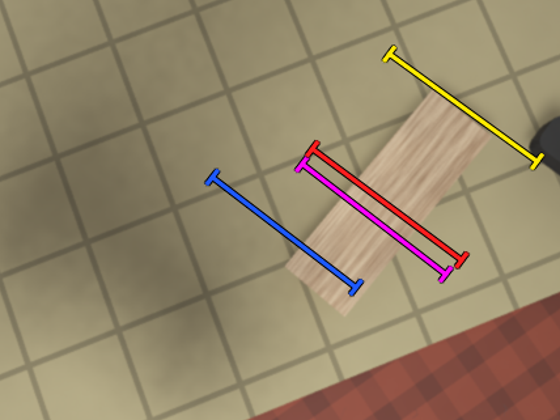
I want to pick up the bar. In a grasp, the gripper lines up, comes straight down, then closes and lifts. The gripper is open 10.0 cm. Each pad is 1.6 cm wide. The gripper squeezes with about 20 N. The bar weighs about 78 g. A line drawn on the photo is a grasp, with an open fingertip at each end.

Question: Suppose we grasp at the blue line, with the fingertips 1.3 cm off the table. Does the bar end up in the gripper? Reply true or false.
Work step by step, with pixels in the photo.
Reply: Open fingertips: (212, 177) and (356, 287)
Way in: a finger hits the bar at (369, 281).
Answer: false
